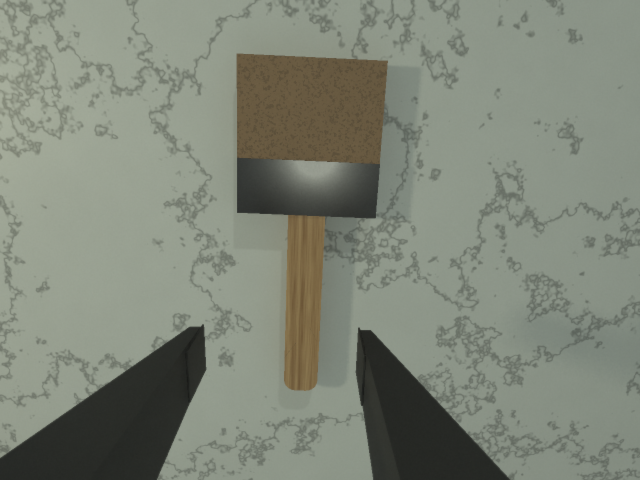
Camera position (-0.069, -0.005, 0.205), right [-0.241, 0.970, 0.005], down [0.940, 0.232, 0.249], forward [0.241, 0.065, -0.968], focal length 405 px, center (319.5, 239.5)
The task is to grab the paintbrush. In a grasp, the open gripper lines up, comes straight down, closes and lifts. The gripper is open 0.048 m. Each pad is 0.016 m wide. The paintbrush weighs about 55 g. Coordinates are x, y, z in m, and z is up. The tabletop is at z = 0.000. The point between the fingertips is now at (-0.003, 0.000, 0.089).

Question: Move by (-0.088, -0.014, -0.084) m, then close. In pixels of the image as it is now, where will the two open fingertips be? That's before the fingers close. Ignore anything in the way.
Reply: (257, 83) and (360, 86)

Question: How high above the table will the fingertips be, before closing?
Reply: 0.005 m

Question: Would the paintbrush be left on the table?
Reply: Yes.

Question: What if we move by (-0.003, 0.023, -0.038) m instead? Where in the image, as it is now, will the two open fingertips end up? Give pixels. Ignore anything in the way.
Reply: (286, 305) and (403, 307)

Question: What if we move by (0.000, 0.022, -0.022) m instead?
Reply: (279, 330) and (408, 332)

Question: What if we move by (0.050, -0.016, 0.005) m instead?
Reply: (127, 475) and (272, 477)
